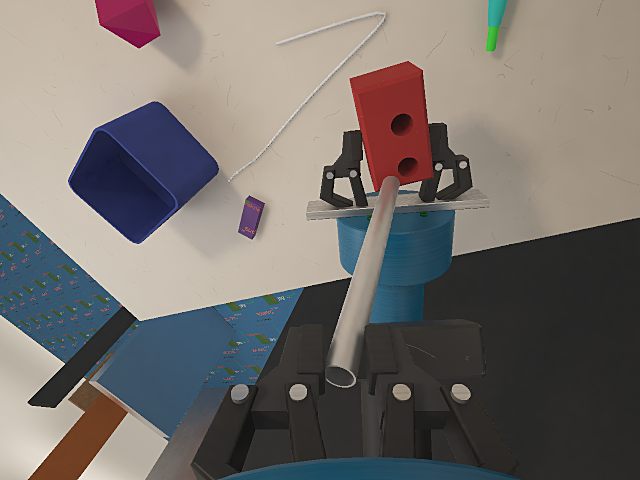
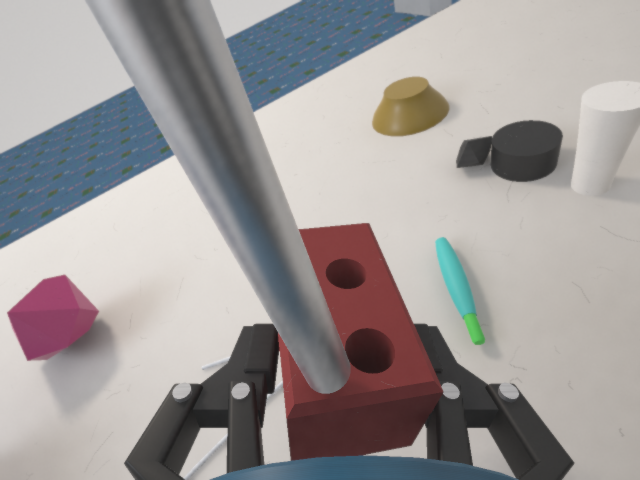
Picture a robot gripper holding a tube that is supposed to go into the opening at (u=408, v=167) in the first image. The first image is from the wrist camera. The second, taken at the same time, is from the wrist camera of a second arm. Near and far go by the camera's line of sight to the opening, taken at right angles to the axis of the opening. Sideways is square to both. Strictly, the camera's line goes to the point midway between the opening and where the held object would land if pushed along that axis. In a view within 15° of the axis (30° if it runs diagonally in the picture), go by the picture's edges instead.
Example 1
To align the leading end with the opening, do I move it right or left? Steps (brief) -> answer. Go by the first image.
Leading end at [391, 183], opening at [408, 167]
Gap along the axis ≈ 4.3 mm
Pushed straight in, it lands at [390, 180]
Its miss has a component of 22.2 px left
Scale that way ≈ 1.72 px/mm
Offset = 22.2 / 1.72 = 12.9 mm
Answer: Right
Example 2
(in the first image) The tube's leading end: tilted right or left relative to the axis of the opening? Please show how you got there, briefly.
Leading end at [391, 183]
50 mm back along its center line: [379, 226]
If it were straight, that would be at [408, 227]
The difference has a component of 25.4 px left
At about 2.1 px/mm, that's 25.4 / 2.1 = 12.1 mm
Its back end leans asin(12.1 / 50) = 14° that way, so its leading end points right
Answer: Right
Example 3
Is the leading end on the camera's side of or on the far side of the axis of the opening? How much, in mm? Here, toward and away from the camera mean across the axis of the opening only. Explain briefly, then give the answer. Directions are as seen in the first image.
The first image: leading end at [391, 183], opening at [408, 167]
The second image: leading end at [327, 370], opening at [369, 349]
Let g be the gap along the axis, d the offset away from the first image's camera, and s the offset to the right in the first image
s ≈ -12.9 mm
In the first image it looks 3.7 mm out along the axis: 0.44 g + 0.9 d + 0.06 s = 3.7
In the second image it looks -6.8 mm out along the axis: 0.52 g - 0.64 d + 0.56 s = -6.8
Solving: g = 4.3 mm, d = 2.9 mm
Answer: Far side, 2.9 mm
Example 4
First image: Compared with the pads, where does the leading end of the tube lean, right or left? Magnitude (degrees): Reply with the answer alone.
Right, 16 degrees
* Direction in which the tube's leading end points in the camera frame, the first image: [0.28, -0.55, 0.79]
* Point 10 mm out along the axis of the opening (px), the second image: [375, 326]
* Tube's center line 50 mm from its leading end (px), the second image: [238, 183]
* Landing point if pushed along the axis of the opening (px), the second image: [327, 379]
